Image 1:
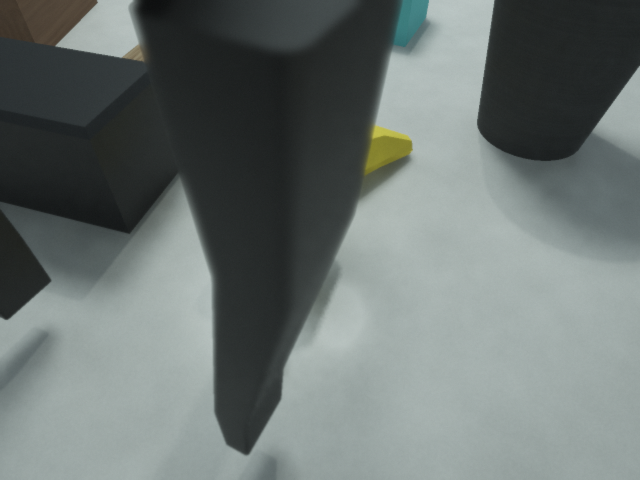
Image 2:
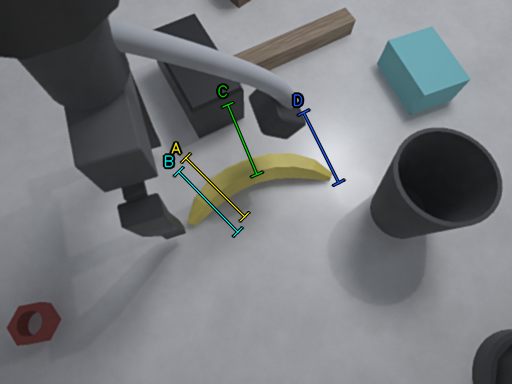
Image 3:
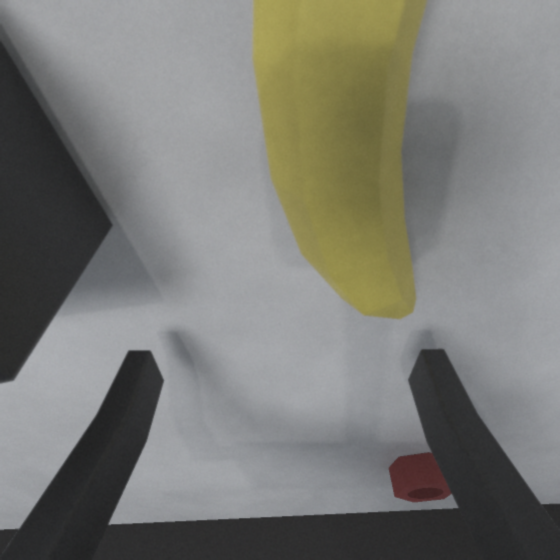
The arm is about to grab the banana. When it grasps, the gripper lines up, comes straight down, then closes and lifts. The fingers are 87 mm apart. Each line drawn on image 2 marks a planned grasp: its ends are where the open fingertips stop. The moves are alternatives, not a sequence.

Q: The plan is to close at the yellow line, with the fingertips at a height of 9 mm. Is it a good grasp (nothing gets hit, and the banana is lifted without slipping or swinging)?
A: Yes.

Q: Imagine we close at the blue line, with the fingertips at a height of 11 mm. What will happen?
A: It slips out of the fingers as they lift.

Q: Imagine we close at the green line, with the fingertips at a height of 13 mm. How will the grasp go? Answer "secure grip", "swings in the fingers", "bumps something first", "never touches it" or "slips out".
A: bumps something first
